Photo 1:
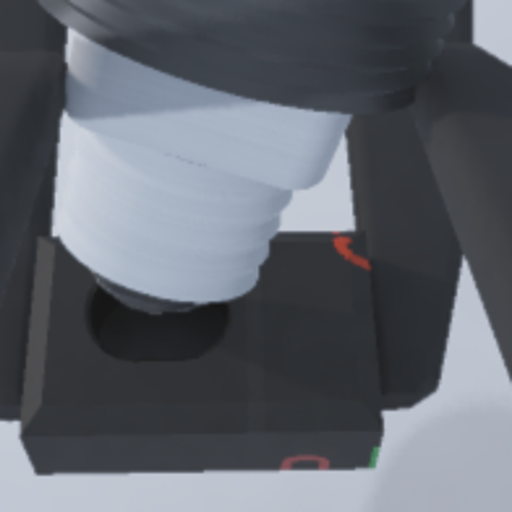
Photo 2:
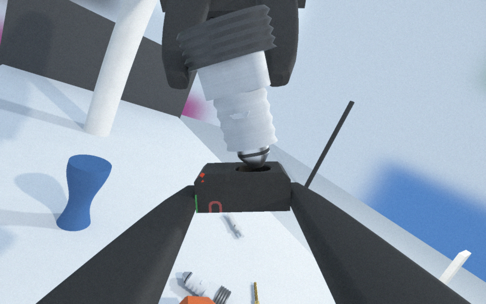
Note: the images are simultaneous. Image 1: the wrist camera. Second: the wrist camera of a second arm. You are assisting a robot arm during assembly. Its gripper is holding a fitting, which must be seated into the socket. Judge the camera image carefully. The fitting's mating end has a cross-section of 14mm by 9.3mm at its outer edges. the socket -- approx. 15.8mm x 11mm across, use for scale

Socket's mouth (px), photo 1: (159, 307)
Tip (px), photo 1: (142, 294)
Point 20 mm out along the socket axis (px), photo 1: (147, 226)
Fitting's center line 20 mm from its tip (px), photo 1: (175, 192)
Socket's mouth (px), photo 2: (252, 167)
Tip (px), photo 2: (257, 166)
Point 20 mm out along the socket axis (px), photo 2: (252, 122)
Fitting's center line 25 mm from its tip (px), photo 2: (242, 110)
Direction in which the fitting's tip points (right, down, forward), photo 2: [0.25, 0.91, 0.32]
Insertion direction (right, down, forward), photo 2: [0.03, 0.98, 0.21]
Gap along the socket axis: 1.0 mm
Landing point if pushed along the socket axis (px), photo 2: (257, 168)
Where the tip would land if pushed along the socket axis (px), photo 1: (143, 298)
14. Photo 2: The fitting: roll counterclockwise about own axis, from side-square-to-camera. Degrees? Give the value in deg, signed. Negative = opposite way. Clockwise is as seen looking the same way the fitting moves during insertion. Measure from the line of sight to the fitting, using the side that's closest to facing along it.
-14
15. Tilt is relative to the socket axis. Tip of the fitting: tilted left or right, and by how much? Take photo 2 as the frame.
Right by 13°
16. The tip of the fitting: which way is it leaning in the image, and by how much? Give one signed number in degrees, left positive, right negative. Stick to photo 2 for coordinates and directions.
-13°
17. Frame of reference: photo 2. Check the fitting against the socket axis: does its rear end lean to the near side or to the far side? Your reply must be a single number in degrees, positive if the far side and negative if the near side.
-8
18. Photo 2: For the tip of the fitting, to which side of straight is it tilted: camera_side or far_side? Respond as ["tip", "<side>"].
["tip", "far_side"]
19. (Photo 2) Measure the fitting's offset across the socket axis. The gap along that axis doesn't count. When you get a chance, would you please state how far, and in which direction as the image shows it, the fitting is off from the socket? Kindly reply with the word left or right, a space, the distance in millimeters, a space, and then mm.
right 1.9 mm
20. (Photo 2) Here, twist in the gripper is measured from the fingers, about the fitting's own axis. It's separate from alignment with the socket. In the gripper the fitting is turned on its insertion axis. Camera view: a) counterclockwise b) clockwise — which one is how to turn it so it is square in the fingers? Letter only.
a
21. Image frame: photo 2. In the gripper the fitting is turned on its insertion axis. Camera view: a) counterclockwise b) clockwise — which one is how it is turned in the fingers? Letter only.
b
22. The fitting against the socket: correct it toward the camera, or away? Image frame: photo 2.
away
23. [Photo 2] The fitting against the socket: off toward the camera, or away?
toward the camera
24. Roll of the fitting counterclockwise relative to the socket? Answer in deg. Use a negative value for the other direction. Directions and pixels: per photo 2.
-13
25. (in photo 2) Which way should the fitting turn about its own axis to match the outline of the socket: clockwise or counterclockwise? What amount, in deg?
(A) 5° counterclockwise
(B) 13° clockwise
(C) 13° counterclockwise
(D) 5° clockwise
C
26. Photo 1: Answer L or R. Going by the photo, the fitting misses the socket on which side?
L
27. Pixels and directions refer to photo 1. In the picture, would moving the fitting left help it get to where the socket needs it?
No
